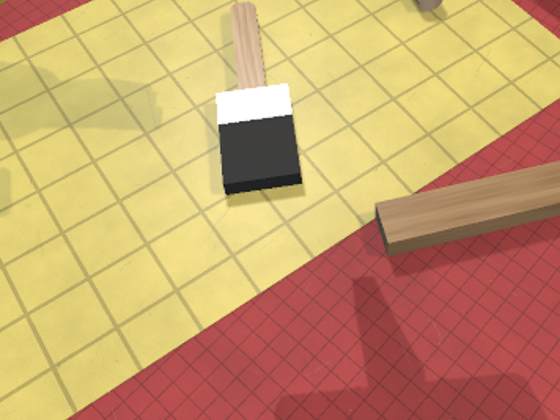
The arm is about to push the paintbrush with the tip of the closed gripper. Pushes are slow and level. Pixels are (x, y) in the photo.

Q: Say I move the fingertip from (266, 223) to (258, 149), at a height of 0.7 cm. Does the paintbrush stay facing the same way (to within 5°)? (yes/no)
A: yes
